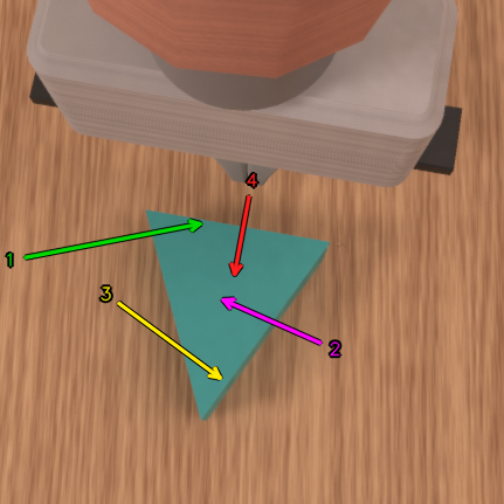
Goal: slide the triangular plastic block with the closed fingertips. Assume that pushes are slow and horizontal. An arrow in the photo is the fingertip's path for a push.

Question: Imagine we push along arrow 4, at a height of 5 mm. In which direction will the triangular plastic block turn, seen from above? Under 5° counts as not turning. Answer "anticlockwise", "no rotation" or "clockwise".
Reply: no rotation
